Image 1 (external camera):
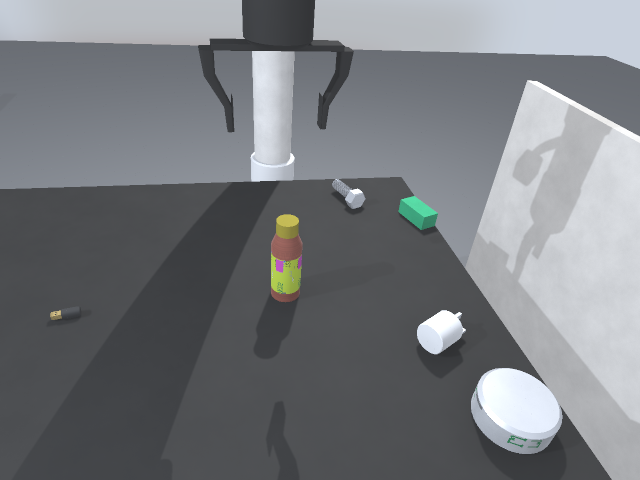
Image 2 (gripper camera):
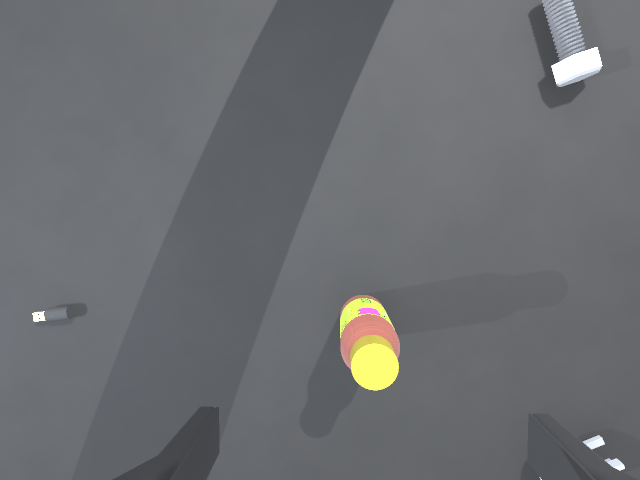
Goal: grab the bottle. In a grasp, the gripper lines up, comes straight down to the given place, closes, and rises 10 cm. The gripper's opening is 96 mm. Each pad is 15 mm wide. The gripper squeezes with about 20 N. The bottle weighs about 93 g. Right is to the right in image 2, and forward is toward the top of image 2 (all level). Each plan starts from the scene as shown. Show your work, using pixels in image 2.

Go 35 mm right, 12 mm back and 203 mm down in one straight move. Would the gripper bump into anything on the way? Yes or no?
Path of the gripper's tip: (370, 433) to (395, 316)
Height above the table: 232 mm to 29 mm
After 200 mm, the body of the gripper hits the bottle at (398, 371).
Answer: Yes

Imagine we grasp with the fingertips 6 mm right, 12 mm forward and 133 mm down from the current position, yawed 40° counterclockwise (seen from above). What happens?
Open fingertips: (306, 351) and (423, 257)
Their height above the table: 99 mm
Way in: clear.
Between the pads: nothing. They close 7 mm to the side of it.
Answer: The fingers miss it, and close on air.
